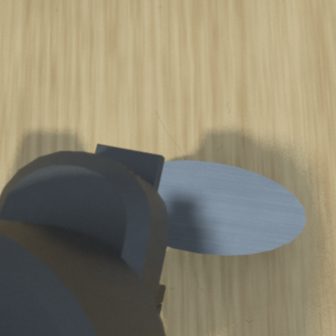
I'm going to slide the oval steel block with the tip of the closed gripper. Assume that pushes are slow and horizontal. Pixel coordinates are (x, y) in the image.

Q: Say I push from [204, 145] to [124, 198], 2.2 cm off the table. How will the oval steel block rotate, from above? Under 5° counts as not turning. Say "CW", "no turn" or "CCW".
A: CCW
